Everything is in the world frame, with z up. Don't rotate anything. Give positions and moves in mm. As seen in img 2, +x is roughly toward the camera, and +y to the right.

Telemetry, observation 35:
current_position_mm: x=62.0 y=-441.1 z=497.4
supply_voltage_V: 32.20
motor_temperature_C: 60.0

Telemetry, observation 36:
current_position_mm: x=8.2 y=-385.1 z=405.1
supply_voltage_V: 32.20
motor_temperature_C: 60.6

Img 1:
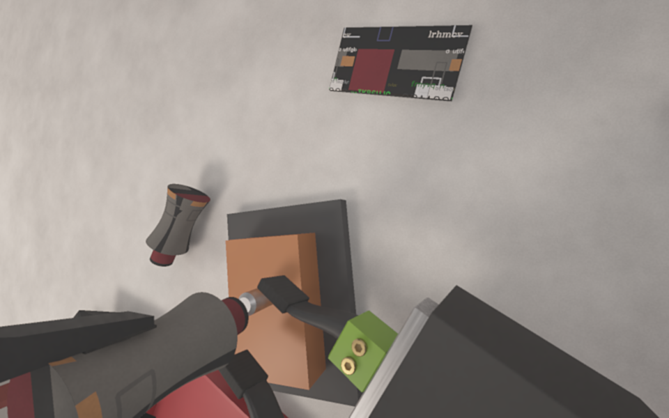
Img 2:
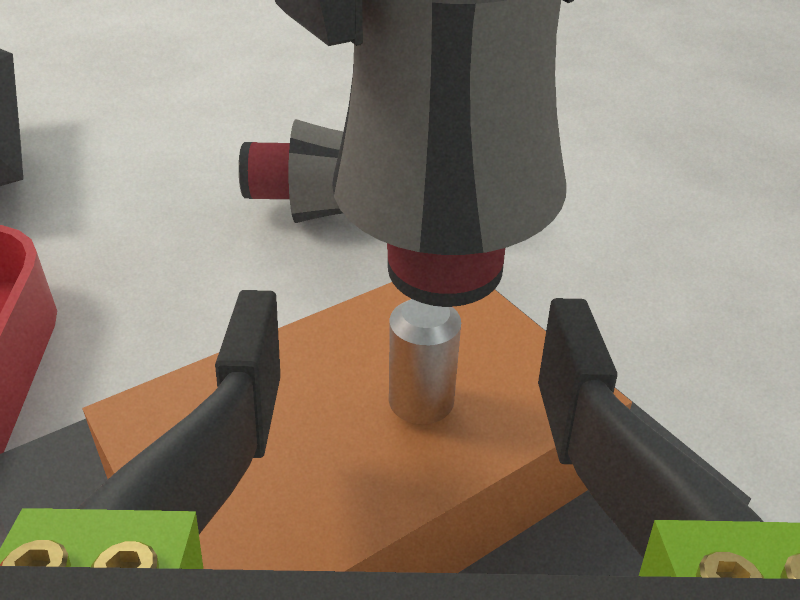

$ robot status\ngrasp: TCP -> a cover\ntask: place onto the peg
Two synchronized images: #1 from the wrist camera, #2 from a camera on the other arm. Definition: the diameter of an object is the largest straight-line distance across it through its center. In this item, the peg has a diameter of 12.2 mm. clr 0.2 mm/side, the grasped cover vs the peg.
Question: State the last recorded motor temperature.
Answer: 60.6 C

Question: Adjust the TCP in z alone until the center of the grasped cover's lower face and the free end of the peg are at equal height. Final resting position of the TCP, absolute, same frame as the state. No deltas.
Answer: x=8.2 y=-385.1 z=392.5

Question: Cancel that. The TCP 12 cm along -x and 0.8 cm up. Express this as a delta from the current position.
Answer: x=-120.0 y=0.0 z=8.0
